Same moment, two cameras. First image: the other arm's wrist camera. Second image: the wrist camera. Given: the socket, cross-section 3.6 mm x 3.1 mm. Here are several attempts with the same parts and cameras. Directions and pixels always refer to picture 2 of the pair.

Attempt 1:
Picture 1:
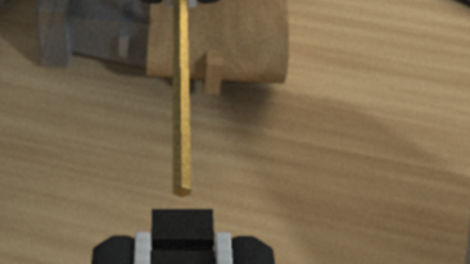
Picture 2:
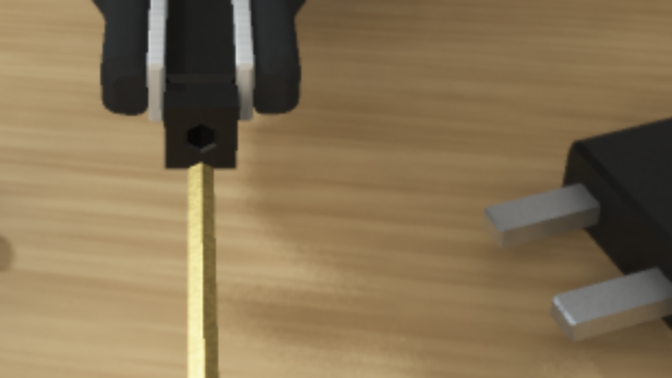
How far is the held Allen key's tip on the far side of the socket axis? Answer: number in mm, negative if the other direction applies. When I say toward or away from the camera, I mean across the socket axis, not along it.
0.0
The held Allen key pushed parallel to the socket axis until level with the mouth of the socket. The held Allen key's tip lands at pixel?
(201,138)
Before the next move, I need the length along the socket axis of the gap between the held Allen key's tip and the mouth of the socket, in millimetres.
6.3

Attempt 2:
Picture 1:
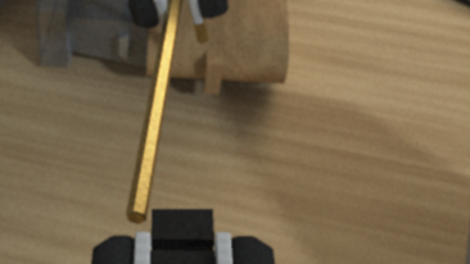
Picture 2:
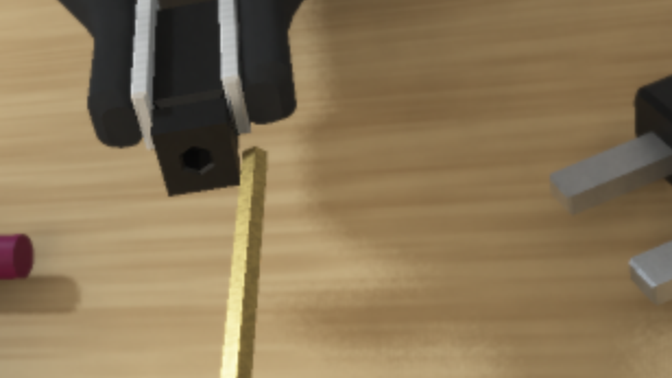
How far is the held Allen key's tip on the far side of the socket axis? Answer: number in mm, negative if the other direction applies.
-1.4
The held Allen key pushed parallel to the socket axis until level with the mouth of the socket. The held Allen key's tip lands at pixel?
(254,148)
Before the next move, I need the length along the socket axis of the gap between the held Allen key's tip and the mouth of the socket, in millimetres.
1.3

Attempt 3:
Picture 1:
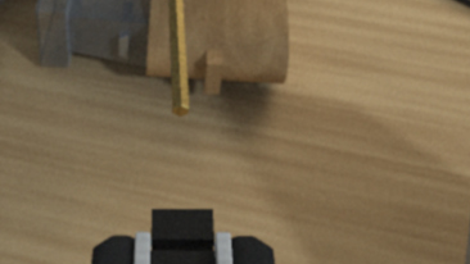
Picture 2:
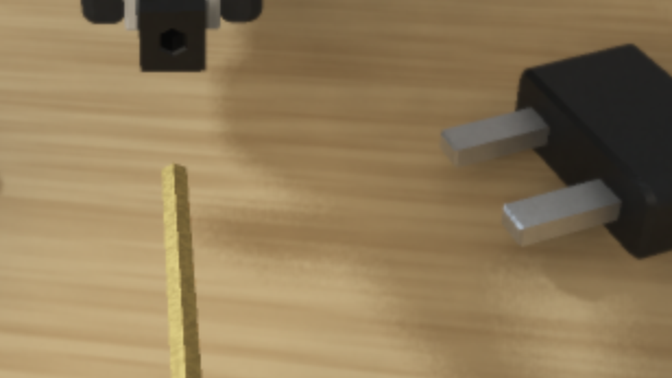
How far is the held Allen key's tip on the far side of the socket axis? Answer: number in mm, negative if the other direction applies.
+1.7
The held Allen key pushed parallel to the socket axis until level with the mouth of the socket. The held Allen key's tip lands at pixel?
(173,53)
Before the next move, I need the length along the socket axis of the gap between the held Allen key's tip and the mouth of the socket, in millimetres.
24.6

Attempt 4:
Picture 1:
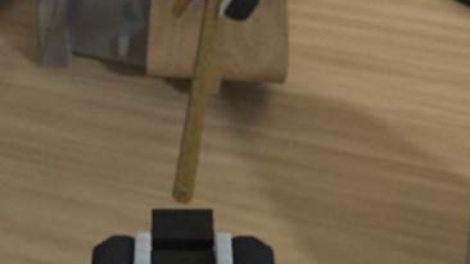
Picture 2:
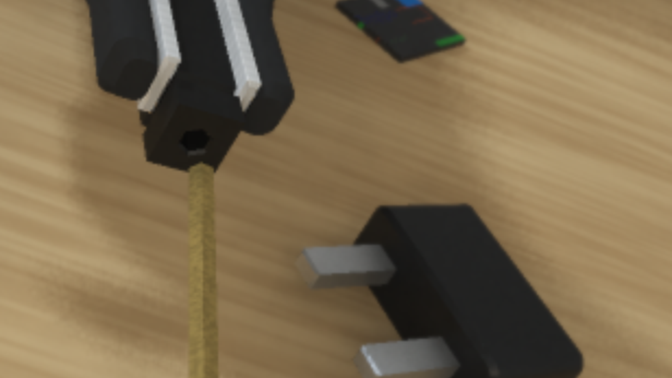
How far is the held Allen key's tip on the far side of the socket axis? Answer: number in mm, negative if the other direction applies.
+0.1
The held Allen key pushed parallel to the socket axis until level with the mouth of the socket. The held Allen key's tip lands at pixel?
(195,142)
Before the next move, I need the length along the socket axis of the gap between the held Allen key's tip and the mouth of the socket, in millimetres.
5.2

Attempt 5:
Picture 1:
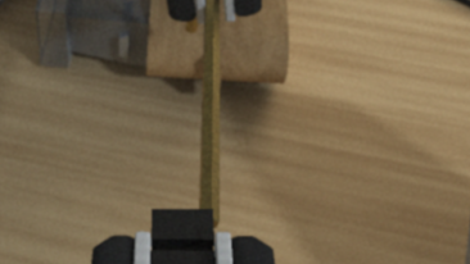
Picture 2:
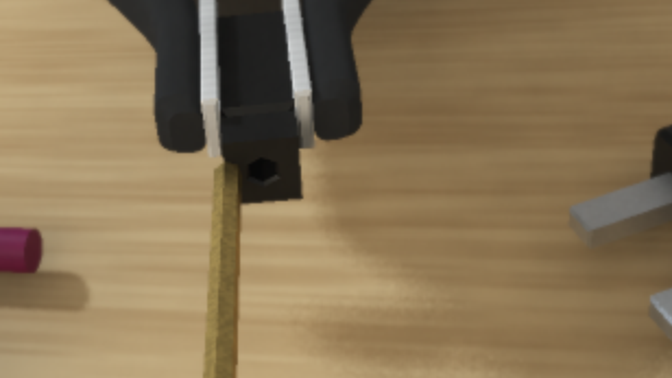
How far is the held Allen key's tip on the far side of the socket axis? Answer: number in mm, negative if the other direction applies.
-0.5
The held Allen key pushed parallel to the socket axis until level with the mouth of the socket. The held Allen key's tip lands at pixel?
(228,170)
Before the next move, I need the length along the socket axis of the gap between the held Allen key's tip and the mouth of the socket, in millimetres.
0.2
